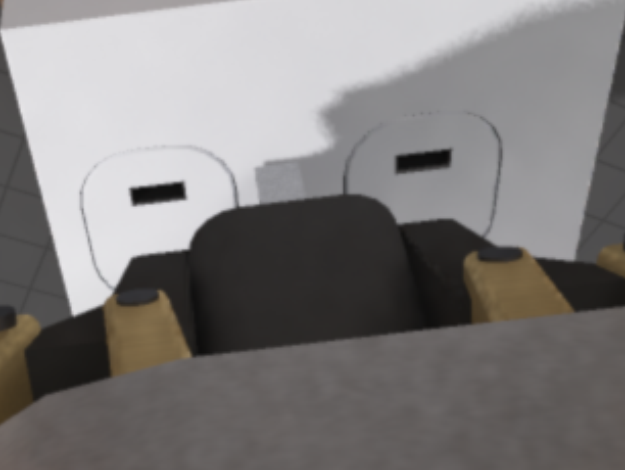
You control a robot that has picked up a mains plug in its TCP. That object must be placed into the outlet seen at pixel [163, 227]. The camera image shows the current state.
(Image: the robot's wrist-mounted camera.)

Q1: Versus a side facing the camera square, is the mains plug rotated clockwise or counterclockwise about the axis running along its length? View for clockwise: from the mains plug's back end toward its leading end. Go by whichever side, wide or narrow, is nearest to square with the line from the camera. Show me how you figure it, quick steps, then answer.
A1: Across its leading end, its midline runs from (256, 205) to (299, 200)
Square to the camera, that would run from (257, 207) to (299, 198)
So it's rolled about 6° clockwise
Answer: Clockwise

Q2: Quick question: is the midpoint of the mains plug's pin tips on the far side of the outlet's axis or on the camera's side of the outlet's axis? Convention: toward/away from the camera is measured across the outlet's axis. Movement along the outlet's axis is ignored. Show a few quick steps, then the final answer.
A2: Leading end at (278, 202), outlet at (163, 227)
Gap along the axis ≈ 1.1 mm
Pushed straight in, it lands at (277, 198)
Its miss has a component of 14.2 px towards the camera
Scale that way ≈ 5.35 px/mm
Offset = 14.2 / 5.35 = 2.7 mm
Answer: Camera's side

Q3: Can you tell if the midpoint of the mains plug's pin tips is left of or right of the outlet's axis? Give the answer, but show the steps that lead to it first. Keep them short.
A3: Leading end at (278, 202), outlet at (163, 227)
Gap along the axis ≈ 1.1 mm
Pushed straight in, it lands at (277, 198)
Its miss has a component of 116.5 px right
Scale that way ≈ 6.67 px/mm
Offset = 116.5 / 6.67 = 17.5 mm
Answer: Right

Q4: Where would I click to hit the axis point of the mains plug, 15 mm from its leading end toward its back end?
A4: (290, 269)

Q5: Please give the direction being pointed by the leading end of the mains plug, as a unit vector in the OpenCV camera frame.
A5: [-0.07, -0.73, 0.68]

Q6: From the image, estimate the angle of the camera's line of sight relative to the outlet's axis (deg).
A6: 38
